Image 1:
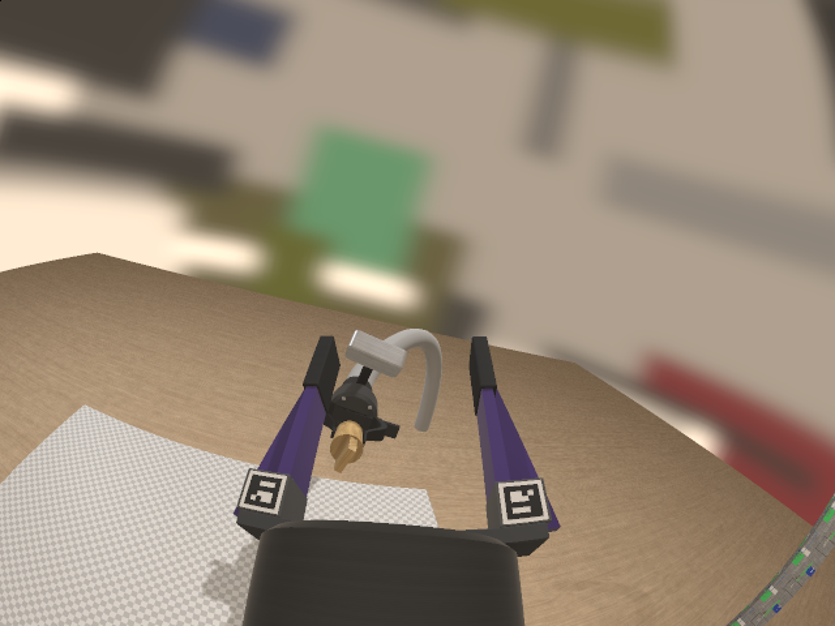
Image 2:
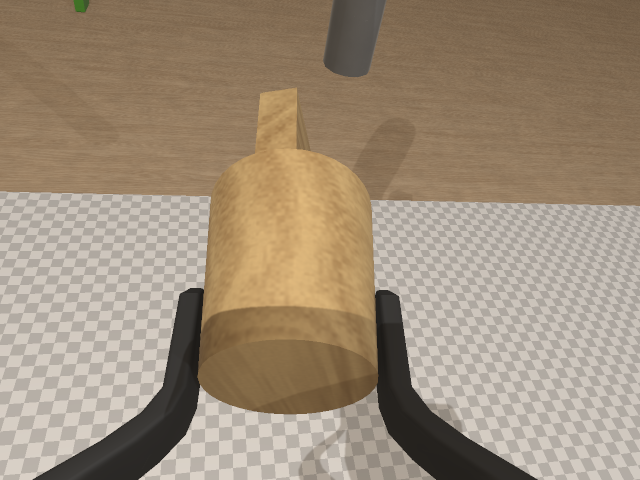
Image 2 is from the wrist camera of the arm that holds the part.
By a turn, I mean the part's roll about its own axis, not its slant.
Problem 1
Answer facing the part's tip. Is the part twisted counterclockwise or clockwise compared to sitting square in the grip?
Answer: Clockwise

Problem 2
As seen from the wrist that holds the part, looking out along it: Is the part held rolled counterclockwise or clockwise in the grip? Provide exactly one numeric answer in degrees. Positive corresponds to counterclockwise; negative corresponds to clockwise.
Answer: 12.0

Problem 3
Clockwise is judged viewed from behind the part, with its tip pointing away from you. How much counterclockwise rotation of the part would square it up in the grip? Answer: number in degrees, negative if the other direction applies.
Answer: -12.0

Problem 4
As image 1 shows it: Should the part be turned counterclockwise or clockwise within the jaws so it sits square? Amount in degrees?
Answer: Counterclockwise, 12.0°
